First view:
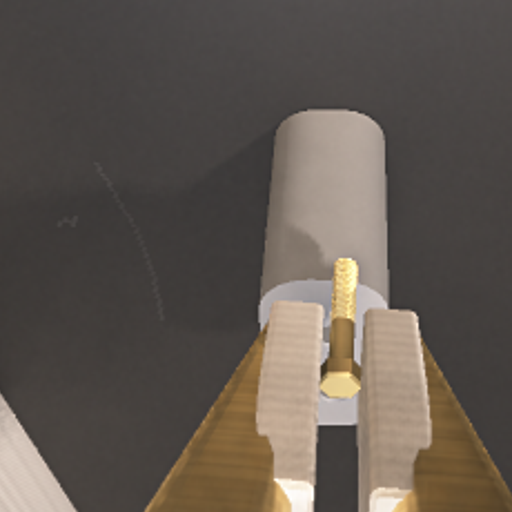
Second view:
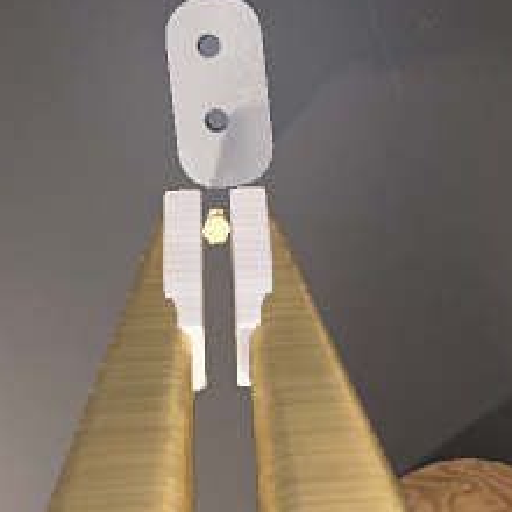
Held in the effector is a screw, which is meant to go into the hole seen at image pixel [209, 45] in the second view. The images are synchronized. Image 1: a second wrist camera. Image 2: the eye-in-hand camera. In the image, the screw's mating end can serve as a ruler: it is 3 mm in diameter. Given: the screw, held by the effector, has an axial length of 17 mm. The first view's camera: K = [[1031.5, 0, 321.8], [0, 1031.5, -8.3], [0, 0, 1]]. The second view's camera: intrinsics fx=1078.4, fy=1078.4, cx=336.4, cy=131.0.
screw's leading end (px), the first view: (345, 265)
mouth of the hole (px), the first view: (333, 392)
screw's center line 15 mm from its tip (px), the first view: (340, 372)
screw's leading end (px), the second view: (216, 216)
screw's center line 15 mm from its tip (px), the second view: (216, 228)
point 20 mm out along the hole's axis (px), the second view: (205, 42)
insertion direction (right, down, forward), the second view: [-0.09, -0.06, 0.99]
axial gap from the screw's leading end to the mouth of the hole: 1.5 mm
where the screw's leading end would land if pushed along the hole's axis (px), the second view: (216, 215)
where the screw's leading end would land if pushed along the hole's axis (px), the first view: (345, 255)
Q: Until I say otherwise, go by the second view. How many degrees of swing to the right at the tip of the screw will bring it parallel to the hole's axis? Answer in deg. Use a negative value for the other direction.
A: 2
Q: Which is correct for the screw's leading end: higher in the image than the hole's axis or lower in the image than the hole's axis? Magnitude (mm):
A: lower, 31.3 mm
